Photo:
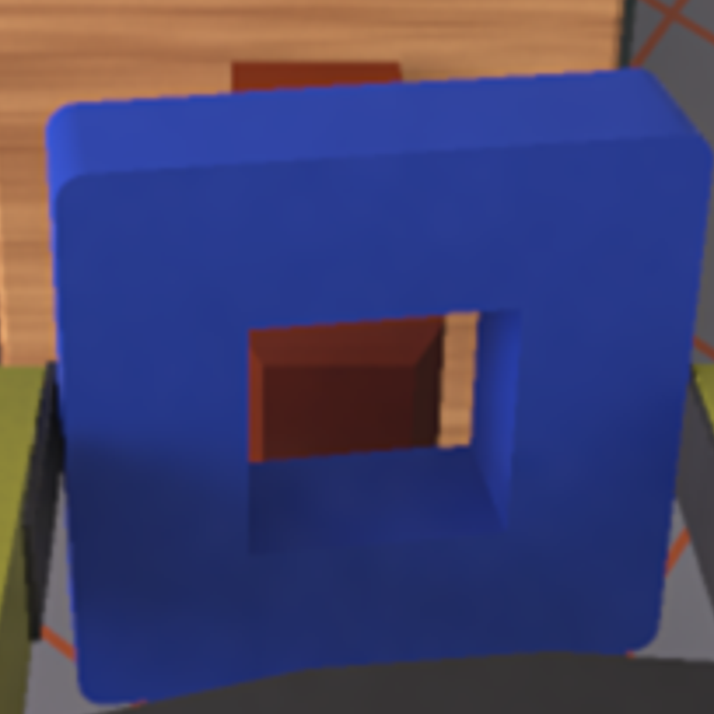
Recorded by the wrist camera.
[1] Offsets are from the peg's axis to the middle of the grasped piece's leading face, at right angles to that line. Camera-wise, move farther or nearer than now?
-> Farther
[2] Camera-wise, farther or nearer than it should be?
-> Nearer
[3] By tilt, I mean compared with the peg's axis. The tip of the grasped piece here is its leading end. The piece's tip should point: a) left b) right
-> b
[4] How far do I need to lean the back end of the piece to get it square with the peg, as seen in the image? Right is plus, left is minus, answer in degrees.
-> -8°
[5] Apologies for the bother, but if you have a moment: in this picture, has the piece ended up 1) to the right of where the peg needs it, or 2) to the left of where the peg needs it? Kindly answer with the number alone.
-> 1
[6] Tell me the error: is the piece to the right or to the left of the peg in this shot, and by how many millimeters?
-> To the right, 1.3 millimeters
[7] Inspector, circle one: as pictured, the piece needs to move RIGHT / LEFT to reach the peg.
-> Left
